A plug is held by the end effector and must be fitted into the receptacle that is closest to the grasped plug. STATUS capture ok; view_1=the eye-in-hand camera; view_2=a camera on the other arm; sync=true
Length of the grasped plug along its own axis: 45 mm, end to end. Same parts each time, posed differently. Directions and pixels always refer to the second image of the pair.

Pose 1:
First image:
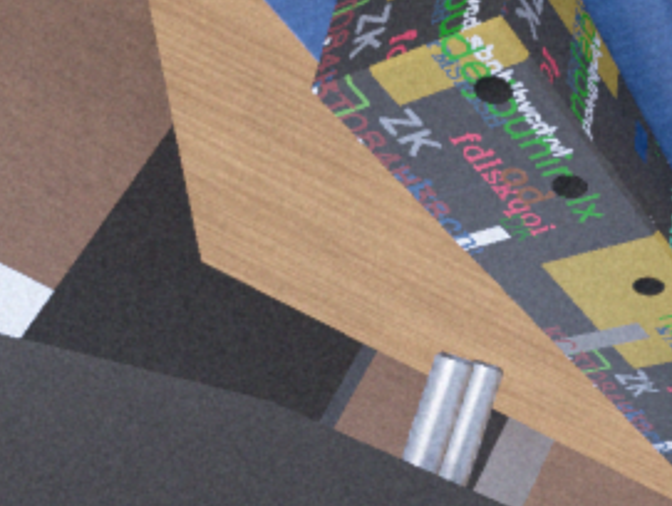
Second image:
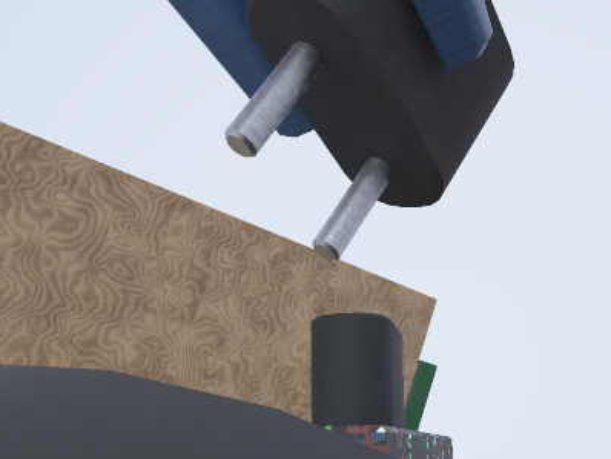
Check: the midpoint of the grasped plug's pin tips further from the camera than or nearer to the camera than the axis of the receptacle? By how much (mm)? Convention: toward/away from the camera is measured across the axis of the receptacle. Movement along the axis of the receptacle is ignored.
0.3 mm further

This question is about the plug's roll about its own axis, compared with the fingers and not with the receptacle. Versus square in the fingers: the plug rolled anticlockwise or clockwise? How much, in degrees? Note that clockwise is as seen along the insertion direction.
4 degrees anticlockwise

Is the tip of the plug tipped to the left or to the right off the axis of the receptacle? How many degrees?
31 degrees left

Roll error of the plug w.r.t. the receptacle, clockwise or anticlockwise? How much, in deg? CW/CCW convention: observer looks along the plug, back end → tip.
29 degrees clockwise

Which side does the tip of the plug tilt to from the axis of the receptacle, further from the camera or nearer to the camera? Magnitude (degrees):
11 degrees nearer
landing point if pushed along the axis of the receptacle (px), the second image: (285,432)

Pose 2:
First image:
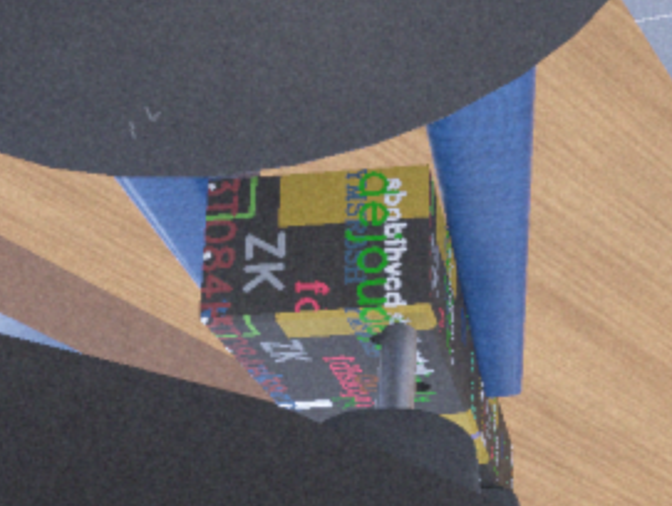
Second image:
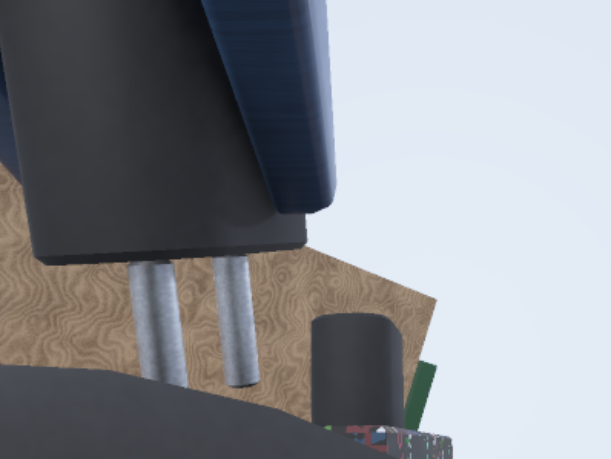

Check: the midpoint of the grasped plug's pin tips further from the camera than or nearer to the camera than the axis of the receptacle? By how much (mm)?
3.8 mm nearer

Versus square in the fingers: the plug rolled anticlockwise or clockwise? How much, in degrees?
3 degrees clockwise

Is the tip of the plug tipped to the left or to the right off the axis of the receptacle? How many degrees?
6 degrees right

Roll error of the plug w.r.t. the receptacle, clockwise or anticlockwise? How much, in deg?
4 degrees clockwise

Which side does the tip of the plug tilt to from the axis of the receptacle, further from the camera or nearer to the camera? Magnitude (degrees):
16 degrees further
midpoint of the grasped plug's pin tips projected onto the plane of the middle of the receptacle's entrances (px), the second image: (210,433)

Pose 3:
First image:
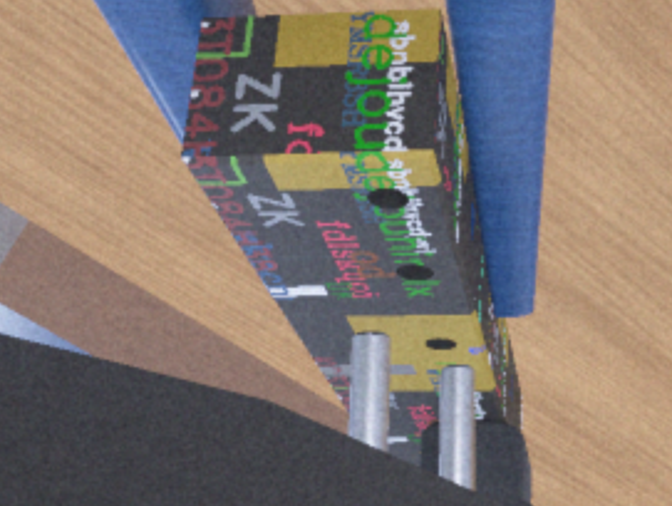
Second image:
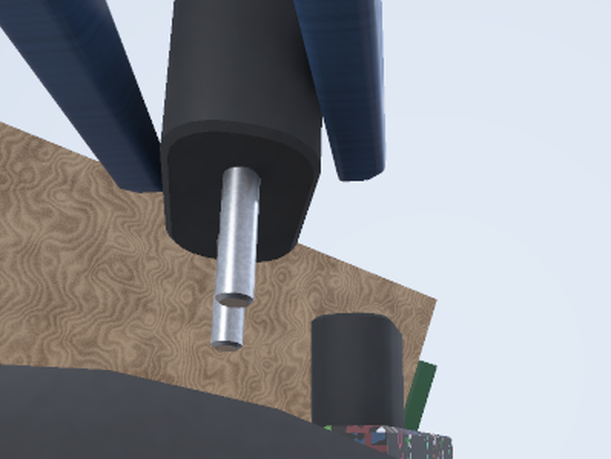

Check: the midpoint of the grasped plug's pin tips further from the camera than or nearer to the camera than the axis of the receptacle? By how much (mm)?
3.5 mm further

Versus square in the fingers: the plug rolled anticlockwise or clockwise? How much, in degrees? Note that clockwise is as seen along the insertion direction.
23 degrees anticlockwise

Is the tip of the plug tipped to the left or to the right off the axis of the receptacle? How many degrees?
3 degrees left

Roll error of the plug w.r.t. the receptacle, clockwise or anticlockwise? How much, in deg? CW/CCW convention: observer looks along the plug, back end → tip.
23 degrees anticlockwise

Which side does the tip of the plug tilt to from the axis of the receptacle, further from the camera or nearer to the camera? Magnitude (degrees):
8 degrees nearer
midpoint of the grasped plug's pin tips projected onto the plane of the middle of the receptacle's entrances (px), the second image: (229,434)

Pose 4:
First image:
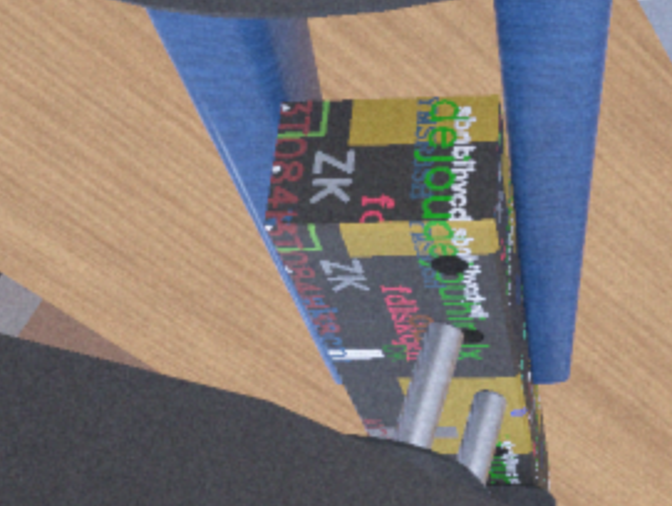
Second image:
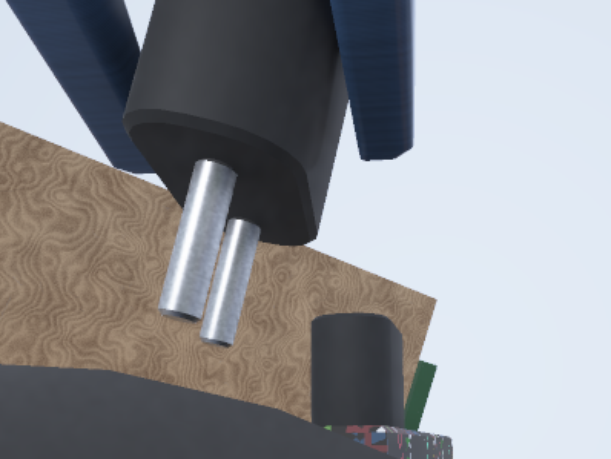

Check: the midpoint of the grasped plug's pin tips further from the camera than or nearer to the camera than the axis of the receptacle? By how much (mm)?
4.2 mm nearer

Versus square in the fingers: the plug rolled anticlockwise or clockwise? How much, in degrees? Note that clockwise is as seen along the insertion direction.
11 degrees anticlockwise

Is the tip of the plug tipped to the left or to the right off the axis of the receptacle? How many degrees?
13 degrees left

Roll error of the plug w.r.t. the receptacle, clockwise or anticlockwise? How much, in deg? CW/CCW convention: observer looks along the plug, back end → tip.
11 degrees anticlockwise
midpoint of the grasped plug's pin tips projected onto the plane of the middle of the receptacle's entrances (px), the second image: (197,433)

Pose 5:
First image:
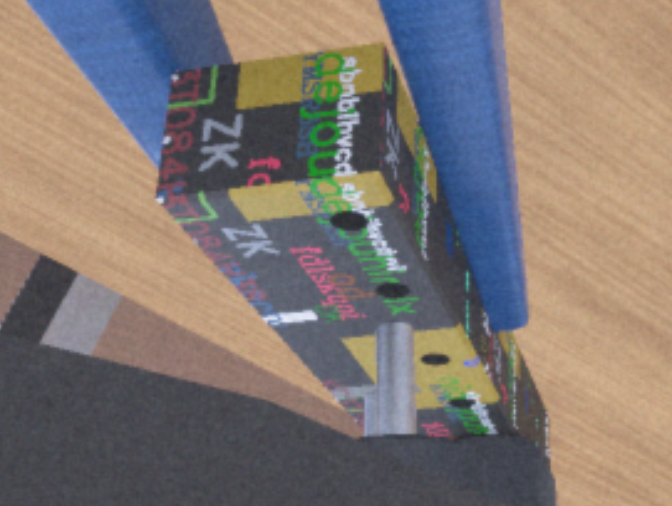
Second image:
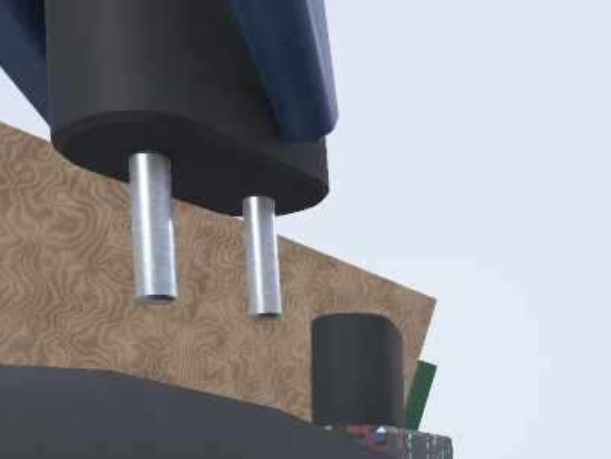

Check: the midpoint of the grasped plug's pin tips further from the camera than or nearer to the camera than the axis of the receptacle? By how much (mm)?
0.7 mm further

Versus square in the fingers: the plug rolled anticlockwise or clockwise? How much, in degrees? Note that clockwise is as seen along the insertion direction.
15 degrees clockwise

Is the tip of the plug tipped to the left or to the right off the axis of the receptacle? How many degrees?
4 degrees right

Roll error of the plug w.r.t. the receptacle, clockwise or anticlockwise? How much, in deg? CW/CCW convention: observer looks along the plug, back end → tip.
21 degrees clockwise

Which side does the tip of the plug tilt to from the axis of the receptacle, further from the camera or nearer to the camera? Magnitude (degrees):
1 degree further
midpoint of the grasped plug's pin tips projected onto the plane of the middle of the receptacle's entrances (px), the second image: (216,433)
